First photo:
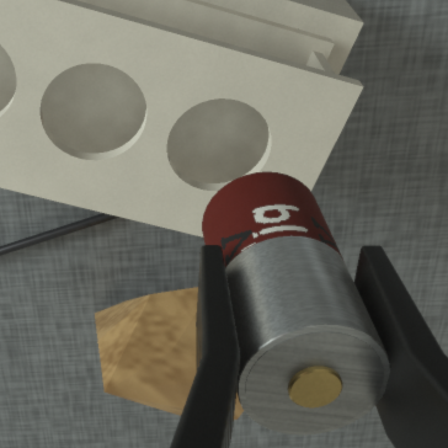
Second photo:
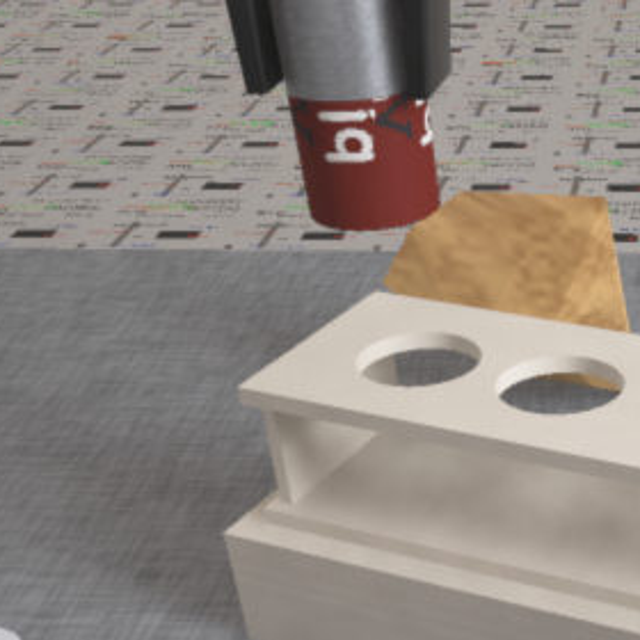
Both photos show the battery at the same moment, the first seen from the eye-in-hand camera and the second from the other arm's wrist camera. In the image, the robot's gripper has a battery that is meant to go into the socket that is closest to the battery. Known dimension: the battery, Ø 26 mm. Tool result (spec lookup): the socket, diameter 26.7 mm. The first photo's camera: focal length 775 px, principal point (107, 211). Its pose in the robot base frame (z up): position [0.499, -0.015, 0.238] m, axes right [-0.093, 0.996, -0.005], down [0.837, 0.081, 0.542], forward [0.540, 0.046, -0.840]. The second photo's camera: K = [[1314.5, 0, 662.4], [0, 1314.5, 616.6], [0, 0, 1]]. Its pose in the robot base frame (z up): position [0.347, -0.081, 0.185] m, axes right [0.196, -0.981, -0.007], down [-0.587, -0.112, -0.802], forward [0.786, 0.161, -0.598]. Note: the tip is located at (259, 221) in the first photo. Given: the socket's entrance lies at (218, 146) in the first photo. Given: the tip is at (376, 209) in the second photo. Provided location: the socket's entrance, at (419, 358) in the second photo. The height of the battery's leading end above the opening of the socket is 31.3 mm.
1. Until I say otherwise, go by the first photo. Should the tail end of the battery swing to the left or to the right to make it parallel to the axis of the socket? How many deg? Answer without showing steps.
Left, 1 deg

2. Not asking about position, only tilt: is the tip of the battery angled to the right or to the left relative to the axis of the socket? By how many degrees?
Left, 1 deg

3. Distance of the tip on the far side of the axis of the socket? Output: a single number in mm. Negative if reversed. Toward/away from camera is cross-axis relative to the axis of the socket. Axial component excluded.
+3.8

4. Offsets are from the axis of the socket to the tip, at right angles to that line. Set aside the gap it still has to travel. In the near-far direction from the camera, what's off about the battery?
It's too far from the camera.
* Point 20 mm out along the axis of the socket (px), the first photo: (228, 186)
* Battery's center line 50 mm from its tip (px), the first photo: (314, 384)
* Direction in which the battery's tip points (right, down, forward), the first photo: [-0.02, -0.54, 0.84]
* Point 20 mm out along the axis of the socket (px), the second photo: (407, 268)
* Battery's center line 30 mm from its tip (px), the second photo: (350, 51)
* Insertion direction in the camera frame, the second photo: [0.01, 0.80, 0.60]
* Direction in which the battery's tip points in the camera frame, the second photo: [0.03, 0.80, 0.59]
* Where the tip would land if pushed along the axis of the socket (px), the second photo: (396, 352)
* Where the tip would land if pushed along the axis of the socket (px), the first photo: (240, 154)

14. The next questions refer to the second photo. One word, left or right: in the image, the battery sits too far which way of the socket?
left

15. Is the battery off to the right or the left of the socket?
It's off to the left.
